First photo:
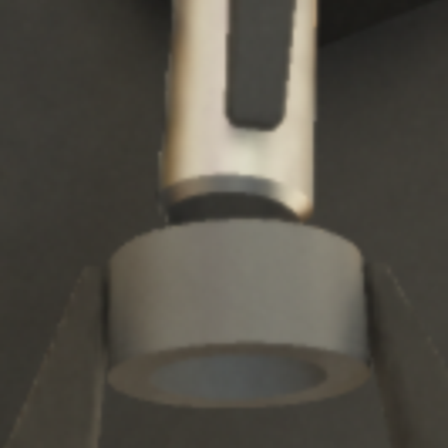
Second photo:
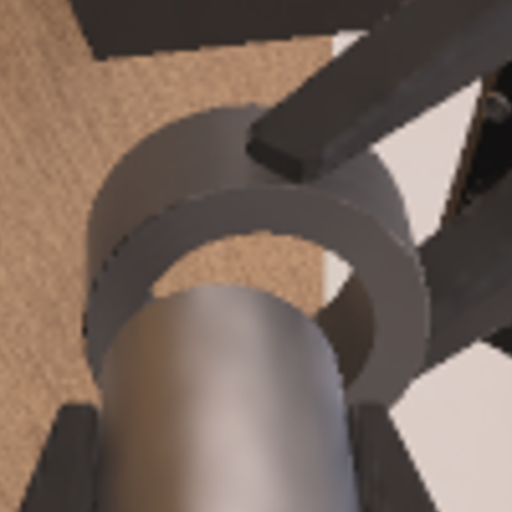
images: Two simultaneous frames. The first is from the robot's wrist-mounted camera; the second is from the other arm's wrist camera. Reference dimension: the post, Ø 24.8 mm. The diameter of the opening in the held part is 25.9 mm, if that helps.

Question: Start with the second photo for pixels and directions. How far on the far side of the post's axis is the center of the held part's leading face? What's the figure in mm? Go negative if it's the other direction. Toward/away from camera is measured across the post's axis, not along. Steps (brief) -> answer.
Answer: The second photo: leading end at [257, 333], post at [219, 377]
The first photo: leading end at [234, 264], post at [233, 219]
Let g be the gap along the axis, d the offset away from the second photo's camera, and s the offset to the right in the second photo
s ≈ 4.4 mm
In the second photo it looks 4.6 mm out along the axis: 0.54 g - 0.84 d + 0.02 s = 4.6
In the first photo it looks 6.8 mm out along the axis: 0.92 g - 0.1 d - 0.39 s = 6.8
Solving: g = 9.3 mm, d = 0.6 mm
=> 0.6

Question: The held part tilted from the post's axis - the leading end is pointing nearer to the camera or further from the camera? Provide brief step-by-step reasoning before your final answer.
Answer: Leading end at [257, 333]
10 mm back along its center line: [251, 281]
If it were straight, that would be at [253, 287]
The difference has a component of 6.4 px nearer to the camera
At about 7.63 px/mm, that's 6.4 / 7.63 = 0.8 mm
Its rear end leans asin(0.8 / 10) = 5° that way, so its leading end points further from the camera
=> further

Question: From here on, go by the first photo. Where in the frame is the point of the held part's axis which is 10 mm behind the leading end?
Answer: [236, 328]

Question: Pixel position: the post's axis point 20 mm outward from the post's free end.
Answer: [227, 341]

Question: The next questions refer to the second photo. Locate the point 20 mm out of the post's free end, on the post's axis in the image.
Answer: [214, 282]

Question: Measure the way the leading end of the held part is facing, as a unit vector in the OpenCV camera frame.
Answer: [0.03, 0.49, -0.87]

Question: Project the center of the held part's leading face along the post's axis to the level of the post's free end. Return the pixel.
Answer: [261, 379]

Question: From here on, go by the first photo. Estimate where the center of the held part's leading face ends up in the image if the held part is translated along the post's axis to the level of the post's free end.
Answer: [237, 208]

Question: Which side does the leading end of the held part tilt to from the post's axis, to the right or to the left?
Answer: left

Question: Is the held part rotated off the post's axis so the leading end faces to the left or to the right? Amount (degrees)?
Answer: left, 4 degrees
